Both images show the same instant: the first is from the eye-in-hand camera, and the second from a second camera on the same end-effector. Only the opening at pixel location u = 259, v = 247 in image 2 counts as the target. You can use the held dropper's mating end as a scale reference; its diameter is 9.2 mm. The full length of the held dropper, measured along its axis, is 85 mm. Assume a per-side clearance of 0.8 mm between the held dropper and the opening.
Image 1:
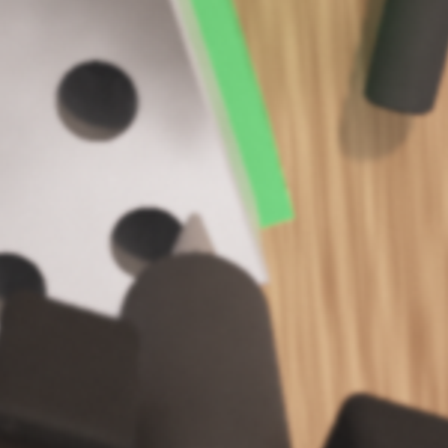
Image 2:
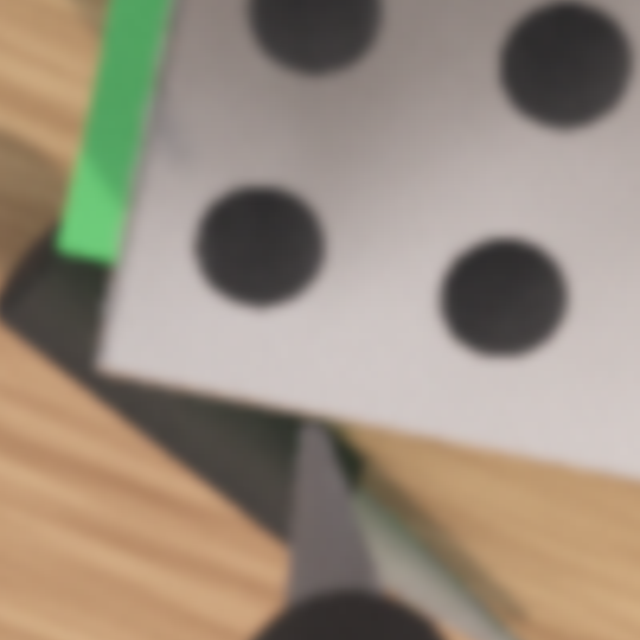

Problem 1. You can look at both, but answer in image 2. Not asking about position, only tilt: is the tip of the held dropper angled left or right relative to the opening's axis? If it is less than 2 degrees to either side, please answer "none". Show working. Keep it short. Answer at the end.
Tip at (313, 433)
30 mm back along its center line: (337, 621)
If it were straight, that would be at (313, 614)
The difference has a component of 24.6 px right
At about 14.7 px/mm, that's 24.6 / 14.7 = 1.7 mm
Its tail end leans asin(1.7 / 30) = 3° that way, so its tip points left
Answer: left
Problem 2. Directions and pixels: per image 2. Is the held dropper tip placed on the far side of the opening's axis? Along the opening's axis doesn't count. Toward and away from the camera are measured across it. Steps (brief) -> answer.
Image 2: tip at (313, 433), opening at (259, 247)
Image 1: tip at (194, 219), opening at (148, 244)
Let g be the gap along the axis, d the offset away from image 2's camera, and s the offset to the right in image 2
s ≈ 4.5 mm
In image 2 it looks 14.2 mm out along the axis: 0.35 g + 0.94 d - 0.03 s = 14.2
In image 1 it looks -3.3 mm out along the axis: 0.33 g - 0.52 d - 0.79 s = -3.3
Solving: g = 15.6 mm, d = 9.4 mm
Answer: yes
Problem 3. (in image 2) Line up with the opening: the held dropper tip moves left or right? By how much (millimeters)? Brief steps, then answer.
Tip at (313, 433), opening at (259, 247)
Gap along the axis ≈ 15.6 mm
Pushed straight in, it lands at (313, 355)
Its miss has a component of 55.4 px right
Scale that way ≈ 12.23 px/mm
Offset = 55.4 / 12.23 = 4.5 mm
Answer: 4.5 mm left
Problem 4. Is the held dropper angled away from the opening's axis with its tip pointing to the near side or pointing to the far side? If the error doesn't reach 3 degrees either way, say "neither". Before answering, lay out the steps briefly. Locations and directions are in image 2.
Tip at (313, 433)
30 mm back along its center line: (337, 621)
If it were straight, that would be at (313, 614)
The difference has a component of 6.7 px to the far side
At about 13.08 px/mm, that's 6.7 / 13.08 = 0.5 mm
Its tail end leans asin(0.5 / 30) = 1° that way, so its tip points to the near side
Answer: neither
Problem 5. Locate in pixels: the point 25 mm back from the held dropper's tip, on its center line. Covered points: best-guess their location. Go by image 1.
(194, 280)
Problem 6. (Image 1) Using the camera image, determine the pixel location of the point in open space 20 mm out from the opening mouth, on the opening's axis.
(146, 298)
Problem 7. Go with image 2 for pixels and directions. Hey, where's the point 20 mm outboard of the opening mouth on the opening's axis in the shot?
(255, 341)
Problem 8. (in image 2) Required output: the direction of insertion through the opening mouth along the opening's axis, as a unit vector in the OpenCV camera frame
[-0.04, -0.37, 0.93]
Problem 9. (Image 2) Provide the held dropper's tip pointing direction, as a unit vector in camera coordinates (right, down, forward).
[-0.09, -0.38, 0.92]
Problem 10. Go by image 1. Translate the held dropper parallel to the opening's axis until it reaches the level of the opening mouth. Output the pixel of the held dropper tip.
(193, 182)
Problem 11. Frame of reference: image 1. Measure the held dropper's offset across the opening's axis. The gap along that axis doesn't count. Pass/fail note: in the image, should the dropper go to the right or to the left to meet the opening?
To the left
